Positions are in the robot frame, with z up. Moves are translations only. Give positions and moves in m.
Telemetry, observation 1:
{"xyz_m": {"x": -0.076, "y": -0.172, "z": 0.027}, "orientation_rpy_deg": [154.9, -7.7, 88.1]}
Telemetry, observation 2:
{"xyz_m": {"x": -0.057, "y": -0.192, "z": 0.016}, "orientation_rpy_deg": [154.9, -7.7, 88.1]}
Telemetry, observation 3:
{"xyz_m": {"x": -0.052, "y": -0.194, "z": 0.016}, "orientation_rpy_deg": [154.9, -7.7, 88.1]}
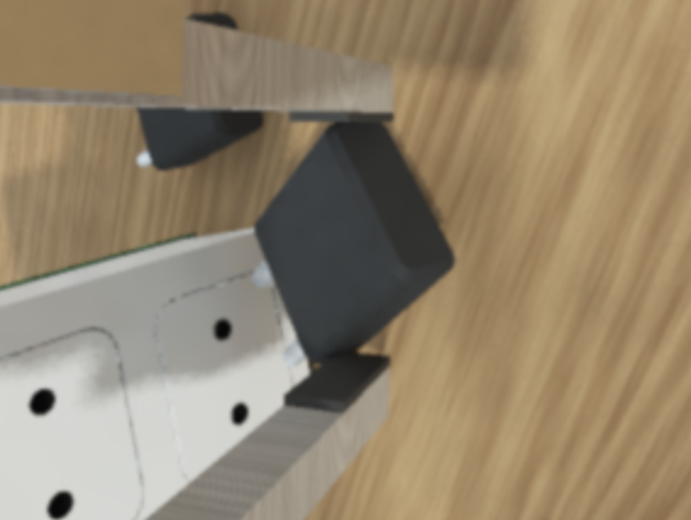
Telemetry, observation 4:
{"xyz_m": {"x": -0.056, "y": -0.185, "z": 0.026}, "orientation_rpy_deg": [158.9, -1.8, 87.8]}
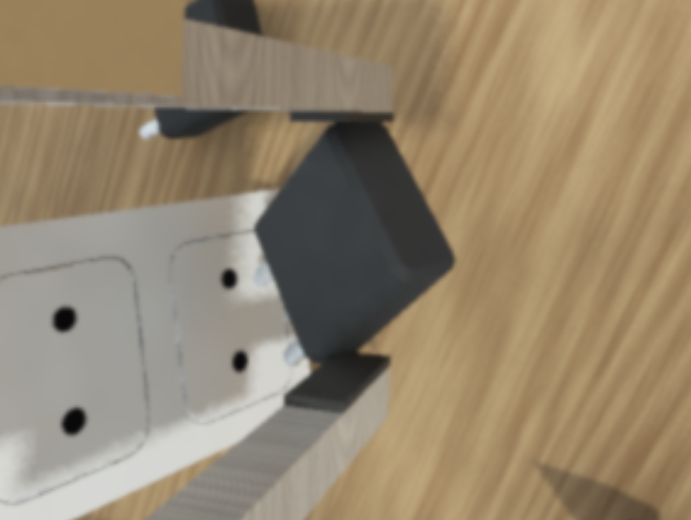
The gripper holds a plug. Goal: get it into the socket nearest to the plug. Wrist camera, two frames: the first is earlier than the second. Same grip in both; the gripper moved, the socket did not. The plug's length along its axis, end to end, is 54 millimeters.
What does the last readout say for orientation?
[158.9, -1.8, 87.8]
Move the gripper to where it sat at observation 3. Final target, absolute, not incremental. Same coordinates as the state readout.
{"x": -0.052, "y": -0.194, "z": 0.016}
